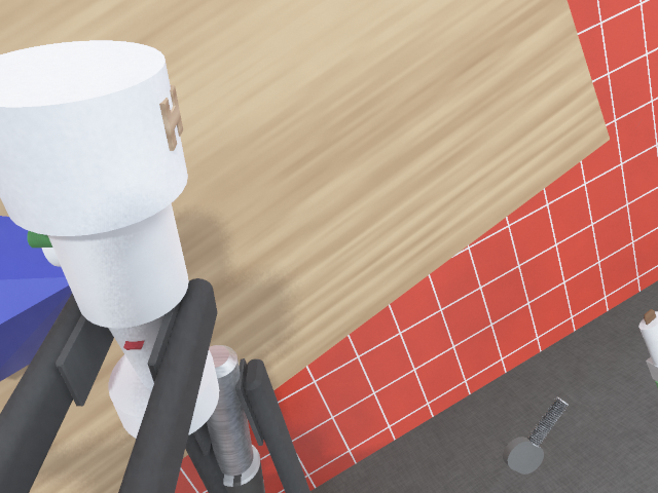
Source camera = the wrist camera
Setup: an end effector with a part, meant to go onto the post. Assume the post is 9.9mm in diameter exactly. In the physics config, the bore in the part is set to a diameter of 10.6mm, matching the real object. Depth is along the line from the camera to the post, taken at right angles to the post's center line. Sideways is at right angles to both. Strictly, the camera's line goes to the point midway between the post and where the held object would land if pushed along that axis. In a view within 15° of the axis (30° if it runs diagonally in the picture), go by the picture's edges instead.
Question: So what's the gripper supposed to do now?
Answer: Tilt the part's back end 2° farther from the camera, pivoting on its leading end. Move the part 10.6 mm right and 8.8 mm farther from the camera. Then push it straight on.
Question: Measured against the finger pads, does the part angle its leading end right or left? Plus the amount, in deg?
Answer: 0°
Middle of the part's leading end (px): [170, 399]
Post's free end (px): [214, 356]
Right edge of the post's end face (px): [228, 352]
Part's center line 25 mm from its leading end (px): [142, 311]
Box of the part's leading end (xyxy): [120, 361, 219, 444]
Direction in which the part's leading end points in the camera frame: [0.01, 0.79, 0.61]
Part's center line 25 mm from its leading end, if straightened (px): [143, 307]
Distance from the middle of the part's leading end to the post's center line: 13.8 mm
